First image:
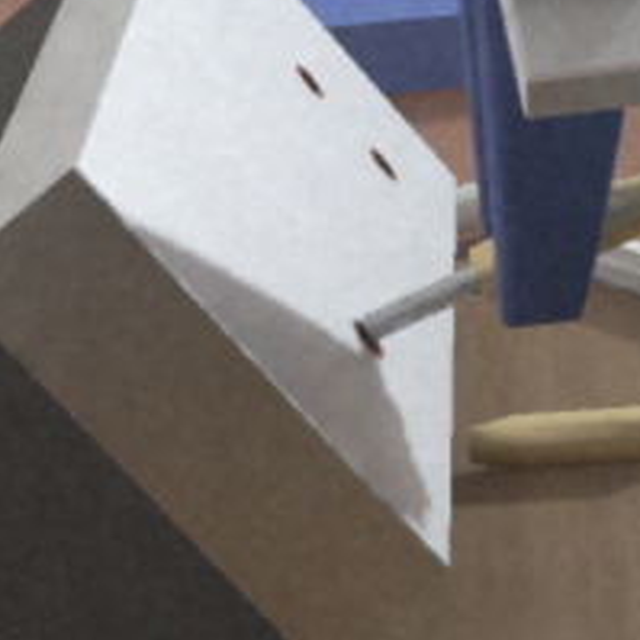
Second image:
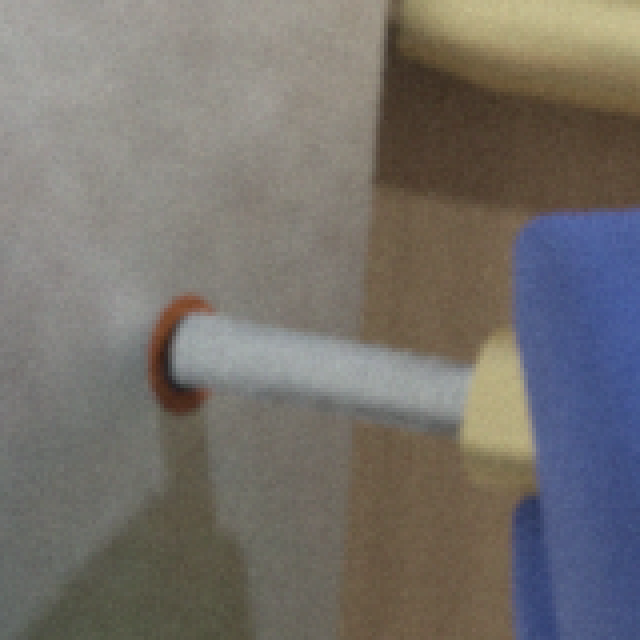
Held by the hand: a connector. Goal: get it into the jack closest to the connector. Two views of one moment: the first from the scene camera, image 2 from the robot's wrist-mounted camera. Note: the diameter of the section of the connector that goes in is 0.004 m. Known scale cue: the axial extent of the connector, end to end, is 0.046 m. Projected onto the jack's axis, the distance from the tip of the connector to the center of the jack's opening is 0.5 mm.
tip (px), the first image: (365, 330)
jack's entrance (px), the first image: (368, 339)
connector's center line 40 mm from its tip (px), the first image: (632, 206)
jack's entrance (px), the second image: (185, 355)
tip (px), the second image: (180, 346)
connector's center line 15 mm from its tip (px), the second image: (436, 396)
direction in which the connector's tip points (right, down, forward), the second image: [-0.89, -0.17, 0.42]
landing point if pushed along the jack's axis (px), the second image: (173, 346)
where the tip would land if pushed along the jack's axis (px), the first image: (363, 332)

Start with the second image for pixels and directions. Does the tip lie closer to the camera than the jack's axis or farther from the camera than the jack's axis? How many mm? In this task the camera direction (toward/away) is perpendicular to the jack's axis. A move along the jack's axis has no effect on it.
closer, 1 mm

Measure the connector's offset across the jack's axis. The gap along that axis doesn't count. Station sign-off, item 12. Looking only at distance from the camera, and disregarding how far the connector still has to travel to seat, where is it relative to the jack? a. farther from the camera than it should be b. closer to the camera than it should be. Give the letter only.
b

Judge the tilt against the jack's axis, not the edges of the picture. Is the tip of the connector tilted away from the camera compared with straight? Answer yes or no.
no

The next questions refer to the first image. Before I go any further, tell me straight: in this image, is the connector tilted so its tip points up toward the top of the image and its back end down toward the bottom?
Yes

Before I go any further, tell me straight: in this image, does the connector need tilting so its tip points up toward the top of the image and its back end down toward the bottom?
No
